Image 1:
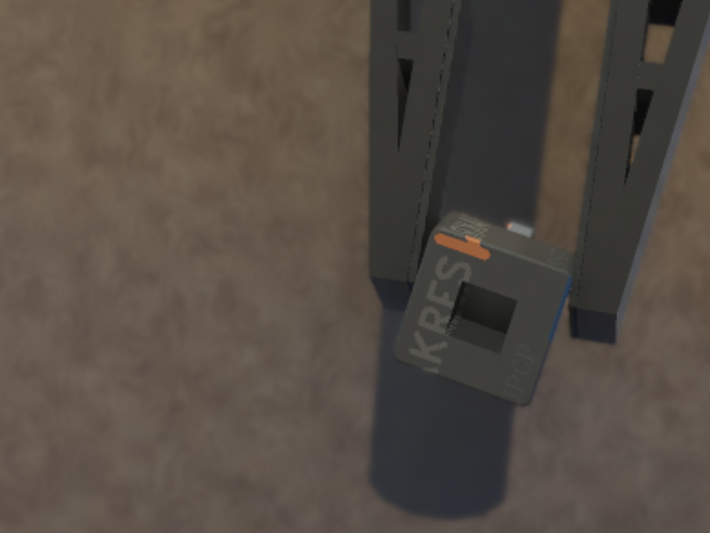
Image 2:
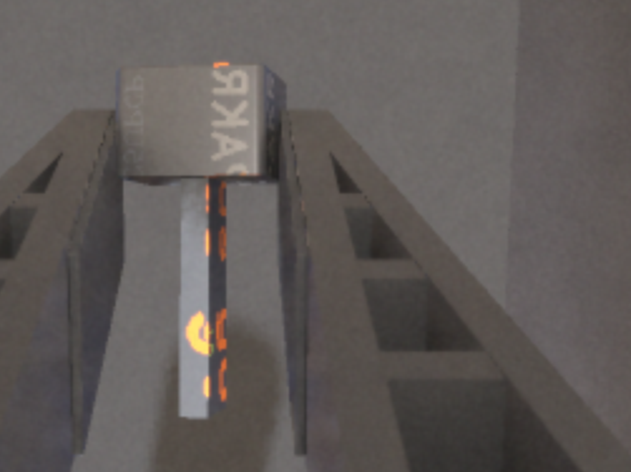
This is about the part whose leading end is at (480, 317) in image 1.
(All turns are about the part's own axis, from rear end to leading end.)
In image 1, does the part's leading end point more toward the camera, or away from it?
toward

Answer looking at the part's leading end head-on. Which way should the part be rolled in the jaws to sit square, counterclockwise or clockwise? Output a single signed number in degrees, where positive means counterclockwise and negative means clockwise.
11
